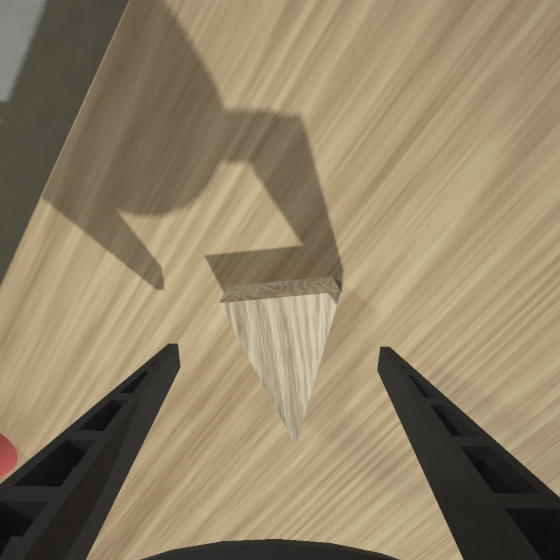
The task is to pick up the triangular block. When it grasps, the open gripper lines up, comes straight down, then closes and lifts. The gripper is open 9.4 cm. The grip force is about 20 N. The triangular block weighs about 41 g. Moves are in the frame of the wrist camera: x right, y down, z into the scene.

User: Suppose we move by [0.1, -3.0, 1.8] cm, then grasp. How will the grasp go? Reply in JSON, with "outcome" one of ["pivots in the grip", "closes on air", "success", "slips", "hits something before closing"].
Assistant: {"outcome": "success"}

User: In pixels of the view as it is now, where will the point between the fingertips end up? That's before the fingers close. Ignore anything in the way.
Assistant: [281, 291]

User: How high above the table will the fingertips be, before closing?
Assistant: 1.1 cm

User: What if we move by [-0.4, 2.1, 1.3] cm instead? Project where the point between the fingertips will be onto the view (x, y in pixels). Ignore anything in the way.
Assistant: [271, 391]

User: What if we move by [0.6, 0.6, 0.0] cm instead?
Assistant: [292, 370]
